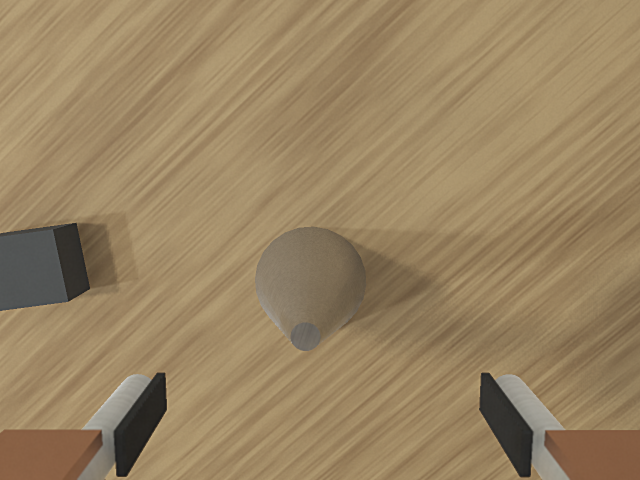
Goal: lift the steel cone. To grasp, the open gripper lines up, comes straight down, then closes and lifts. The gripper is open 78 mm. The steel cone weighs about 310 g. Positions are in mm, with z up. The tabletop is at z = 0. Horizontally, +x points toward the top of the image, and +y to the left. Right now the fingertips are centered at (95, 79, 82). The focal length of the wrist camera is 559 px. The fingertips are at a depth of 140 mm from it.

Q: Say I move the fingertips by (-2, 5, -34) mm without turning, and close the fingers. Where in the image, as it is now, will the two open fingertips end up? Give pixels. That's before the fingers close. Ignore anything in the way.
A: (180, 351) and (431, 351)

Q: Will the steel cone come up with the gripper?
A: No.

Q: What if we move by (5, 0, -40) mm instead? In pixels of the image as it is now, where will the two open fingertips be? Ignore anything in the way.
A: (200, 324) and (445, 324)

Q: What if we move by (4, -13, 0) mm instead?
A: (218, 375) and (532, 376)

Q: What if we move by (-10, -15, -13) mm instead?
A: (236, 405) and (520, 406)
